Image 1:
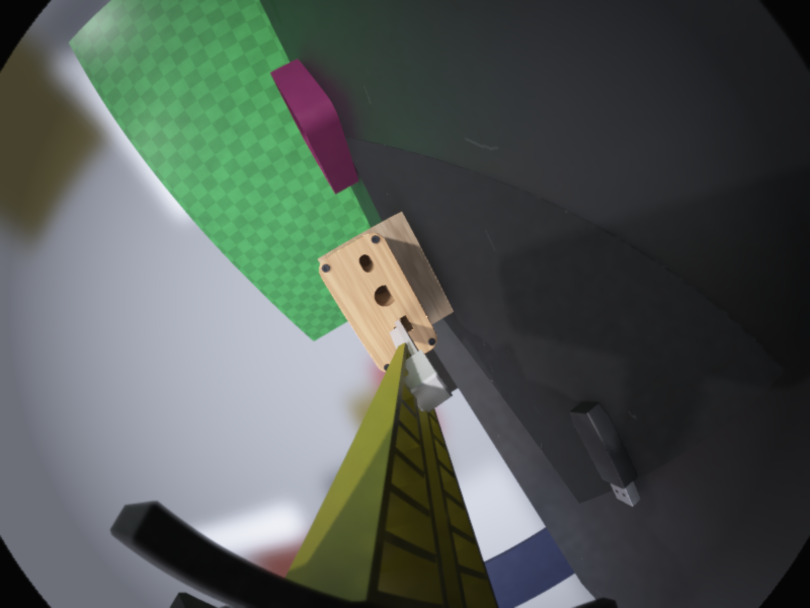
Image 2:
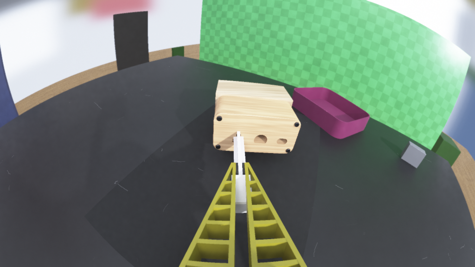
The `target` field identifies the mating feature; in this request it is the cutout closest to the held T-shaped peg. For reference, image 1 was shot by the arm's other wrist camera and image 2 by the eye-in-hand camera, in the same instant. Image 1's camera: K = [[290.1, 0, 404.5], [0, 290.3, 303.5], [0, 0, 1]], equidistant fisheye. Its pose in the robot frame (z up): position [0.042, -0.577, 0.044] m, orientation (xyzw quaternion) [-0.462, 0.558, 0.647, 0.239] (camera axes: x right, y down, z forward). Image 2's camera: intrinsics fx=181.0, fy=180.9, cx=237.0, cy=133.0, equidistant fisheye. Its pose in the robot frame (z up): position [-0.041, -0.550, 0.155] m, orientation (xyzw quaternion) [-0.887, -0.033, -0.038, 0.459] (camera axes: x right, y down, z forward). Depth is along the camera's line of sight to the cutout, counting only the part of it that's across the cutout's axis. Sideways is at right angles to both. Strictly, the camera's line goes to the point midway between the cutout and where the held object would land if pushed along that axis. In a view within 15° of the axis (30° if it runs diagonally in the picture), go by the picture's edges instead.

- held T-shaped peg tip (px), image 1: (396, 329)
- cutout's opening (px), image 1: (402, 326)
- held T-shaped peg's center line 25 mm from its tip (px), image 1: (403, 343)
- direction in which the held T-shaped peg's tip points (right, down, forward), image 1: [-0.18, -0.22, 0.96]
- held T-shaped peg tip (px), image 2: (238, 135)
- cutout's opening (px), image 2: (238, 138)
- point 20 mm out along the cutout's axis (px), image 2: (238, 151)
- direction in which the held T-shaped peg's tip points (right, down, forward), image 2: [-0.02, -0.58, 0.81]
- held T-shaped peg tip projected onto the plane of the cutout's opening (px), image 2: (238, 135)
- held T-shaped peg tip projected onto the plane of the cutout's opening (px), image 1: (396, 329)

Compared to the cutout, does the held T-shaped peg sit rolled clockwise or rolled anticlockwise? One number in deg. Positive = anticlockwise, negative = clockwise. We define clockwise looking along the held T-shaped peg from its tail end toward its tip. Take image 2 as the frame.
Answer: 6

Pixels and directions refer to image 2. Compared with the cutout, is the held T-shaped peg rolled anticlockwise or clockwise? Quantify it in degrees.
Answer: 6° anticlockwise

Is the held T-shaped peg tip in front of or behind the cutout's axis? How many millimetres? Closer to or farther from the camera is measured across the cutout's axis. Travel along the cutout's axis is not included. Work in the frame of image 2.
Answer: 4 mm in front

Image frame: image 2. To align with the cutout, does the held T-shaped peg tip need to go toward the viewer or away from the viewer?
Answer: away

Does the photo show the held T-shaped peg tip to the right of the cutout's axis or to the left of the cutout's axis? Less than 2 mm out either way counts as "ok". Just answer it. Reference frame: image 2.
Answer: ok

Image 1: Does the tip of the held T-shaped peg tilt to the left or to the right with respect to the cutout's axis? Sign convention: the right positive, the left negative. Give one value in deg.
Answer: 0
